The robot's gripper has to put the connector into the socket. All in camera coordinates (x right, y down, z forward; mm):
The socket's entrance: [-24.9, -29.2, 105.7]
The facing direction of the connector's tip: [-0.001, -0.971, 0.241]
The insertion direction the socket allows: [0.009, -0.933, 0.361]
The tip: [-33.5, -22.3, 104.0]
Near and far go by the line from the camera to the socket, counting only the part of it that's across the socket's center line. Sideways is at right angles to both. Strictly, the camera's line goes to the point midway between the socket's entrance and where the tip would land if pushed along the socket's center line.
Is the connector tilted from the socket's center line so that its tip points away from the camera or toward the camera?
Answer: Toward
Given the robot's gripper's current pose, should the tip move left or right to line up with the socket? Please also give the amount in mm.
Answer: Right, 8 mm
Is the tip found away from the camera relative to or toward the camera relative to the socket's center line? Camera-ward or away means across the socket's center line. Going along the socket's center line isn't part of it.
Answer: Away
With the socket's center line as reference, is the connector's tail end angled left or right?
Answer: Right
